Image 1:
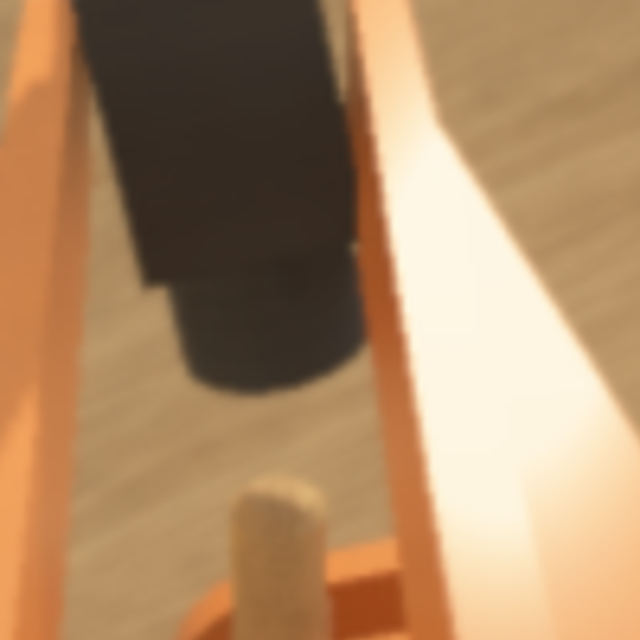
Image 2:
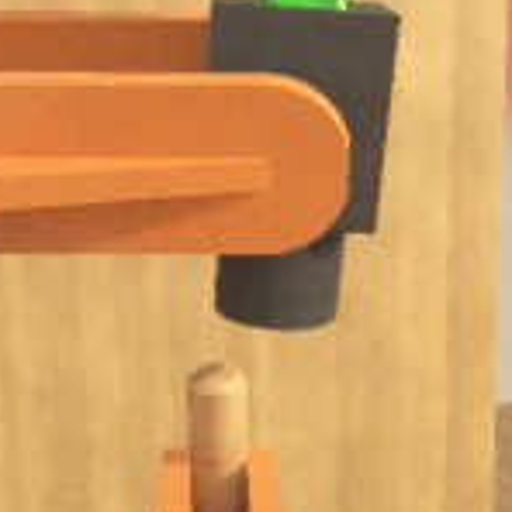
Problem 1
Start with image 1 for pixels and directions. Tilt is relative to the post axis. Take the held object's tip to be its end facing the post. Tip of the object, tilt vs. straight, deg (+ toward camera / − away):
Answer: 4°

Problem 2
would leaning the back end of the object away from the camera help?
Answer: no

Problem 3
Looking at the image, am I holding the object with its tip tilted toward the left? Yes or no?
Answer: No

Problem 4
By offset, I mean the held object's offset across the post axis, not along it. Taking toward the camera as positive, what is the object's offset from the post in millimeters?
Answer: -7 mm
